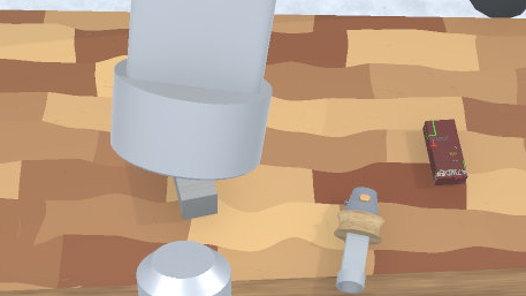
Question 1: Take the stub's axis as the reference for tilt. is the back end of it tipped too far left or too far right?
right

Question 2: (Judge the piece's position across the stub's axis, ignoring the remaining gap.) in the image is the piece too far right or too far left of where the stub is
too far right

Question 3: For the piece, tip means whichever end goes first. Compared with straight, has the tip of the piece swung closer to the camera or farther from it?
closer

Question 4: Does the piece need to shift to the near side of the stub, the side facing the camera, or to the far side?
near
